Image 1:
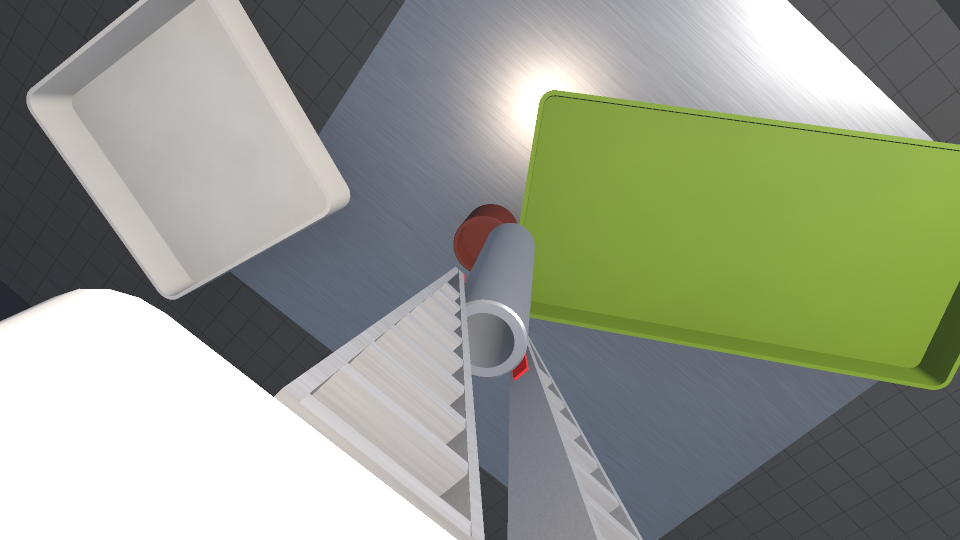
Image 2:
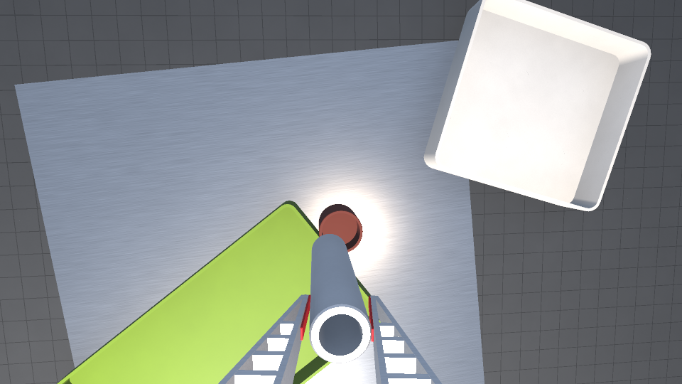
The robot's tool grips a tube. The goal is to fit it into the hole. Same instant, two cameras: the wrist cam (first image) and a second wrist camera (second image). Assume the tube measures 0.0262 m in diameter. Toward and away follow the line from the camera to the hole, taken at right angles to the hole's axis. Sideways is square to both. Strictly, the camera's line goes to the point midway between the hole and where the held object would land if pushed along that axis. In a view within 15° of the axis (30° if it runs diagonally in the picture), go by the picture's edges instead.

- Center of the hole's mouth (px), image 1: [483, 246]
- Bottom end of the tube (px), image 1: [510, 246]
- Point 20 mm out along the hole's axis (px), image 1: [477, 256]
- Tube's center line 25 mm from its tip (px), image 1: [506, 259]
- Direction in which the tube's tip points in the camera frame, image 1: [0.13, -0.29, 0.95]
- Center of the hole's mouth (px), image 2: [341, 232]
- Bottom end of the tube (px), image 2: [329, 250]
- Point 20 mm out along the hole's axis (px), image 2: [343, 238]
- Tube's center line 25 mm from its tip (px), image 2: [330, 261]
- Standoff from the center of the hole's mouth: 0.007 m
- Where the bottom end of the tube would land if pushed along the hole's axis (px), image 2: [328, 248]
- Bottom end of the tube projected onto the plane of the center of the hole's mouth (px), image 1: [511, 243]
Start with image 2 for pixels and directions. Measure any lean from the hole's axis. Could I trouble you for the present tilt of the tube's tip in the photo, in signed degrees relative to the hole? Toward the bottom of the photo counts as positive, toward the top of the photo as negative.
-2°
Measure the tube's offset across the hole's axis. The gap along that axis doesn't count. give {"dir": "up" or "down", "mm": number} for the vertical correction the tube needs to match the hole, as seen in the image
{"dir": "up", "mm": 13}
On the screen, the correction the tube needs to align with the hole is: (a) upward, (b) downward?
(a) upward
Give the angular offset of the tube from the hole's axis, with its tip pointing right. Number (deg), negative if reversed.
0
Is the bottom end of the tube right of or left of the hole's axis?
Left
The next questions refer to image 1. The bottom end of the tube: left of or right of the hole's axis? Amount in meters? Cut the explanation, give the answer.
0.014 m right
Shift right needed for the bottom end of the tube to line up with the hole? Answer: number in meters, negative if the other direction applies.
-0.014
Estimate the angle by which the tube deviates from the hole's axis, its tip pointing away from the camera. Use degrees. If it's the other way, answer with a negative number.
1
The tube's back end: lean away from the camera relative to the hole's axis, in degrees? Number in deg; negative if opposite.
-1
